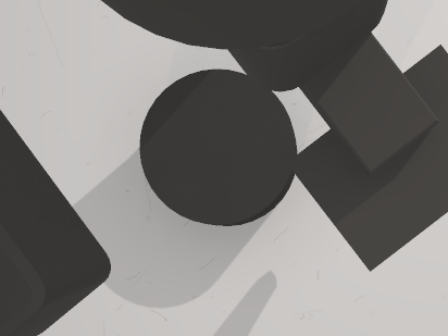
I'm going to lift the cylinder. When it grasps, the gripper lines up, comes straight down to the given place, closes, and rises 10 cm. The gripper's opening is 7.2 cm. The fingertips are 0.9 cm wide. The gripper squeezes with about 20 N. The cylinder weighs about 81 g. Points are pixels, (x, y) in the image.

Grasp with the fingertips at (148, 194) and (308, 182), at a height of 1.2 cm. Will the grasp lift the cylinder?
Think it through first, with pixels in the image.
Way in: clear.
The fingers overlap it by 1.4 cm from their tips.
Width at the pads: 6.1 cm
Once gripped, the pads press on it about 20° from head-on.
Weight: about 81 g
Center of mass: (222, 151), 1.7 cm horizontally from the middle of where it's gripped
The pads can hold that.
Answer: Yes.
